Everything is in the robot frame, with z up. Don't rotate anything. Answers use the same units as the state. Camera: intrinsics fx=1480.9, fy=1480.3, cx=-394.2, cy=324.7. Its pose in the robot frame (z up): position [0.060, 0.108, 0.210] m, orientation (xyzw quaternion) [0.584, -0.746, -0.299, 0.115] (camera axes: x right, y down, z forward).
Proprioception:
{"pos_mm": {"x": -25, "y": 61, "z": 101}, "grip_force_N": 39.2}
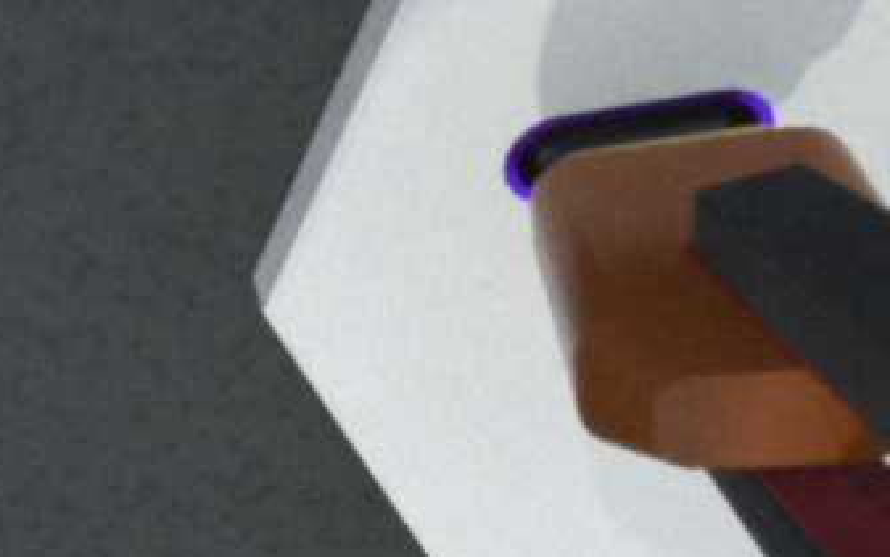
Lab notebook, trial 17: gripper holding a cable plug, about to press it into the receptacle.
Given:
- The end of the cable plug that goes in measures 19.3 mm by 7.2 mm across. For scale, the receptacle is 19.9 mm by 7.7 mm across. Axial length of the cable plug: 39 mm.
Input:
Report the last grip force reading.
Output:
39.2 N
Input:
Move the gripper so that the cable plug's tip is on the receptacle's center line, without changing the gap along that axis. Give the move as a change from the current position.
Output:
{"x": 0, "y": 1, "z": 0}
